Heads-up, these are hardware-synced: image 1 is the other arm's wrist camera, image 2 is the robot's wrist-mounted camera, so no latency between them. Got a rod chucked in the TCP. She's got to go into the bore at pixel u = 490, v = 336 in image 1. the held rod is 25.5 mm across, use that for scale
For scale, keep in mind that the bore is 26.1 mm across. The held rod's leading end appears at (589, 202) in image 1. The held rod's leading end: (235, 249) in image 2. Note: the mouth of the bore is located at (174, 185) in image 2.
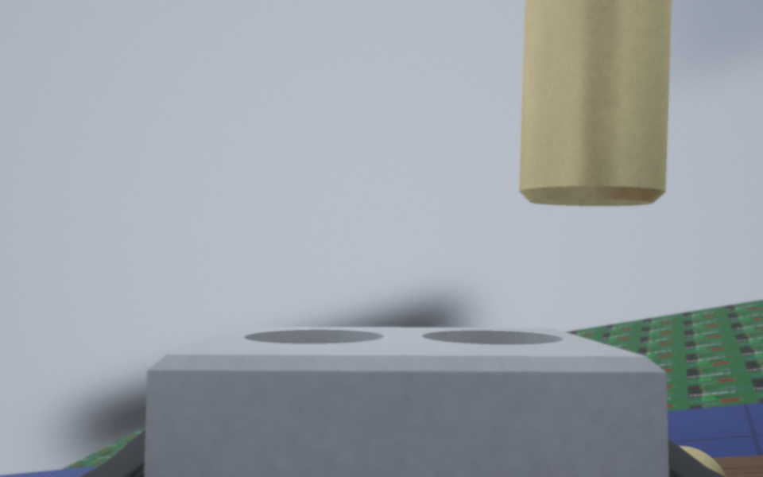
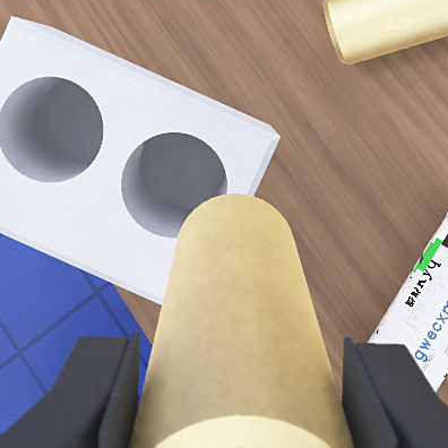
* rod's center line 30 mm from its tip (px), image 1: (594, 40)
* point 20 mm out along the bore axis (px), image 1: (490, 230)
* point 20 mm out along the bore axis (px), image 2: (168, 197)
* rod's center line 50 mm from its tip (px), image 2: (237, 338)
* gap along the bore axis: 25.0 mm
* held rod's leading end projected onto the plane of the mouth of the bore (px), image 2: (234, 228)
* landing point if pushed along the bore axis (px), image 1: (591, 339)

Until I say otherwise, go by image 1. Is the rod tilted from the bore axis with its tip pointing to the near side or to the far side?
far side

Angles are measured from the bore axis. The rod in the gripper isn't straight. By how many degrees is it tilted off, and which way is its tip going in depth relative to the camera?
3°, tip away from the camera

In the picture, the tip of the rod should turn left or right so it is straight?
right

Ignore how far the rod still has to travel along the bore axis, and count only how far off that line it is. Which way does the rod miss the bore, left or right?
right

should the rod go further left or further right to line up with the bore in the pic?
further left
